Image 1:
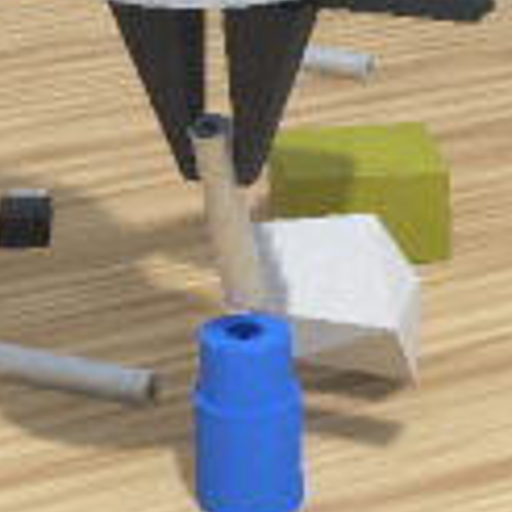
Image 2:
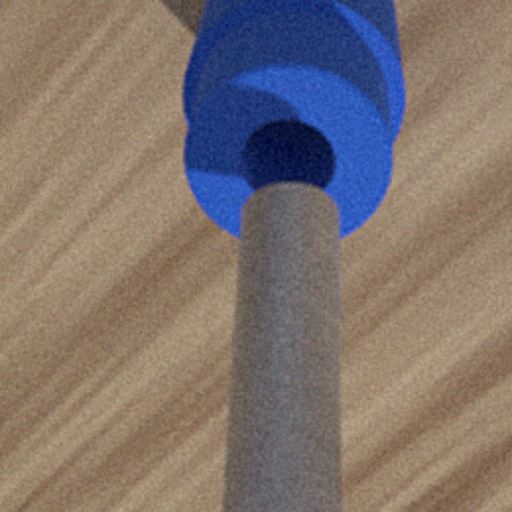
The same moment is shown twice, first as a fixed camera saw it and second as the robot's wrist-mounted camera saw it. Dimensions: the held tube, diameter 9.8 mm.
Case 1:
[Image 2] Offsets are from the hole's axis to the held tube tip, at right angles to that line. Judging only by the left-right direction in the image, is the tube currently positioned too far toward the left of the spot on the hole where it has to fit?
No

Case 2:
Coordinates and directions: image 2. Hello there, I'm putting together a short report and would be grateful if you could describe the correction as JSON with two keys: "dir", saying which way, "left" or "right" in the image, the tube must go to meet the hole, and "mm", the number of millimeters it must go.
{"dir": "left", "mm": 0.7}

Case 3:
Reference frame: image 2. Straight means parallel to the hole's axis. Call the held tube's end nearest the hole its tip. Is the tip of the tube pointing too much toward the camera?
Yes

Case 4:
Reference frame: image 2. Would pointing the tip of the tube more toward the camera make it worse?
Yes

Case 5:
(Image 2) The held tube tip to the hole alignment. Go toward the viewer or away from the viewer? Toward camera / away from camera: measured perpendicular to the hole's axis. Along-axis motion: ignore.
Toward

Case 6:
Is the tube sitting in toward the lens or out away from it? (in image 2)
out

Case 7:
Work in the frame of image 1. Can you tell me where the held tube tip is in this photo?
(244, 296)

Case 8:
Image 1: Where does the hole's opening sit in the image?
(244, 330)

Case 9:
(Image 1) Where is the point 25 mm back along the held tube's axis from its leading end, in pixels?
(228, 216)

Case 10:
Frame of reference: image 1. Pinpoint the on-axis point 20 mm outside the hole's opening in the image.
(242, 252)

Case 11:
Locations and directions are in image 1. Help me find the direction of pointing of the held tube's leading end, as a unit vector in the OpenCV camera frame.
[0.17, 0.83, 0.53]

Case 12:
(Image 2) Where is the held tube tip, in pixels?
(290, 215)

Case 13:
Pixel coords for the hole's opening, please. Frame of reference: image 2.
(287, 162)

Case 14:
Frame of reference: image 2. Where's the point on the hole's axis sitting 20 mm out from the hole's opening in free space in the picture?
(278, 263)

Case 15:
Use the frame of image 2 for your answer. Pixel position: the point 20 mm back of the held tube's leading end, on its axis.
(285, 390)

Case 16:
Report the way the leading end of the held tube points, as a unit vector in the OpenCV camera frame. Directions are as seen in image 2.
[0.02, -0.75, 0.66]

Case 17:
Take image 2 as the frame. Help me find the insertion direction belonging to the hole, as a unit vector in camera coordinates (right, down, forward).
[0.04, -0.46, 0.88]

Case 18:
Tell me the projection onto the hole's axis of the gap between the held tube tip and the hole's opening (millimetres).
9.3

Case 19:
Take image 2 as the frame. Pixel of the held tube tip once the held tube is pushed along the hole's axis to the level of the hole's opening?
(293, 171)

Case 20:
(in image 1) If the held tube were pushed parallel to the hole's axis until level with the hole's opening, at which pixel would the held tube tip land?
(245, 332)

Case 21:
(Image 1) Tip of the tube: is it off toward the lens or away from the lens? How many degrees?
Away from the lens, 20°

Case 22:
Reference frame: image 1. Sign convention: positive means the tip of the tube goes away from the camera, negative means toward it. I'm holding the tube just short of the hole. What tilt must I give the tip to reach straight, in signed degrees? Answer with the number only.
-20

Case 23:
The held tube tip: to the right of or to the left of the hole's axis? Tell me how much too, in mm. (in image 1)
0.2 mm right
